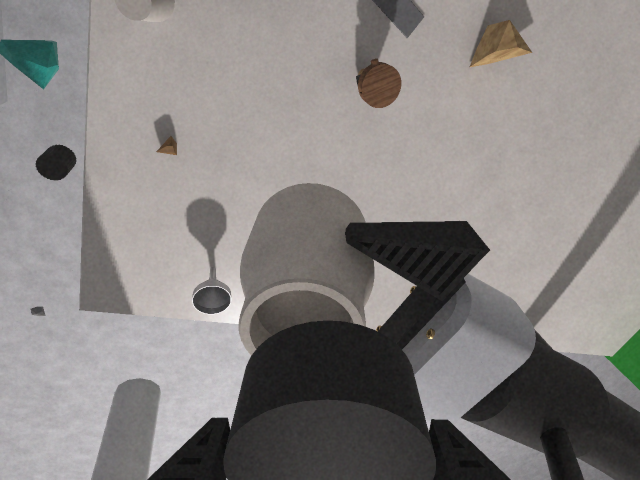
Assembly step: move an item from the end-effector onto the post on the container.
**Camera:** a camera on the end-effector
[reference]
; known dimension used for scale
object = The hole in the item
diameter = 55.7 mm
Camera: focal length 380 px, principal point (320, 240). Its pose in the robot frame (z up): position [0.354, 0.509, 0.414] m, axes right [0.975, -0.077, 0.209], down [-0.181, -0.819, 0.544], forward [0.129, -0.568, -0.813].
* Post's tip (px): (302, 333)
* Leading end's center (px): (328, 386)
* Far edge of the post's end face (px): (301, 377)
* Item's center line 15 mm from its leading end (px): (329, 424)
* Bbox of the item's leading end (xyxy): [244, 320, 414, 439]
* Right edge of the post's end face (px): (363, 336)
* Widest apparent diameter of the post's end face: 123 px
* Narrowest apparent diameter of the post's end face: 94 px
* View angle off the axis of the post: 42°
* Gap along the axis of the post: 29.8 mm
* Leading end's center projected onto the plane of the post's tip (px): (328, 329)
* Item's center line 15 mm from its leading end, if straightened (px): (329, 424)

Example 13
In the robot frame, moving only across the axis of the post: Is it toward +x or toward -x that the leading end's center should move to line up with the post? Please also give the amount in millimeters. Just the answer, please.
-x, 11.2 mm

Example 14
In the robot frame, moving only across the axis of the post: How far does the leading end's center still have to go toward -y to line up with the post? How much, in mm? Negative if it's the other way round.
+1.8

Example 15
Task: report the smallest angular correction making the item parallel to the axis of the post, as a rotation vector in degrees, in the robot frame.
[0, 0, 0]

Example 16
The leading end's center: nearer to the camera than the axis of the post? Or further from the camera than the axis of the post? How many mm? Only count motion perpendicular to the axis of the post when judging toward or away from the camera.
Nearer, 3.1 mm

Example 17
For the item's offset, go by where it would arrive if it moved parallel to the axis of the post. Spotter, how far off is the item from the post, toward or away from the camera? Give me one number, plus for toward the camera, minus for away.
+3.1 mm
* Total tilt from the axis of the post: 0°
